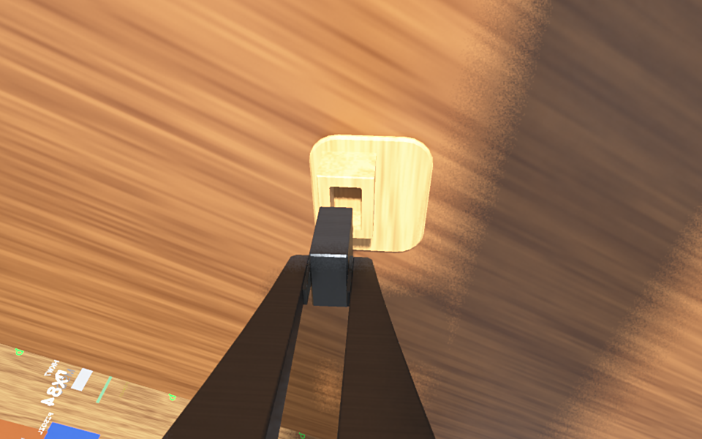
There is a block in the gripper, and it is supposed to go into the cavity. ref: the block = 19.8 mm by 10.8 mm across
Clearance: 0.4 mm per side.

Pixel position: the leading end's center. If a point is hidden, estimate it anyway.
(336, 231)
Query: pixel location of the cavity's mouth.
(345, 209)
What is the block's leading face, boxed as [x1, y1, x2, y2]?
[320, 206, 351, 254]
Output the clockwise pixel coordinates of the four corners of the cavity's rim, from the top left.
(329, 186), (361, 187), (361, 230), (331, 229)
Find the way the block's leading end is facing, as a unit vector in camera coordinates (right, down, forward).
[0.06, -0.56, 0.83]
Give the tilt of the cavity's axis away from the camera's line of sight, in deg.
41°
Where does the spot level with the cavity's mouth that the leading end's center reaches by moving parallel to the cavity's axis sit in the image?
(341, 201)
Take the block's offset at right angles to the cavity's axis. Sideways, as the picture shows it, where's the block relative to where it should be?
Too far left
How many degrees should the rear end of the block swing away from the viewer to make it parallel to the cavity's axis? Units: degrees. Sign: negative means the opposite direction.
8
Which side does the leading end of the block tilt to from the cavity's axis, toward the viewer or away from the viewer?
Away
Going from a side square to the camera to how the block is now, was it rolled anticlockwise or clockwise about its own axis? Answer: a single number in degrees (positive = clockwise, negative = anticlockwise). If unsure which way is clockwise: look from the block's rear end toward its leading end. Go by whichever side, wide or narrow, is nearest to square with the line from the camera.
-8
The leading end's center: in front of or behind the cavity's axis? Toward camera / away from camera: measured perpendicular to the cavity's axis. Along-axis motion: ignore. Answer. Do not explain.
In front
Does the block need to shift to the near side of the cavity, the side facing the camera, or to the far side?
far
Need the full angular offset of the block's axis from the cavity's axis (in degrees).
8°
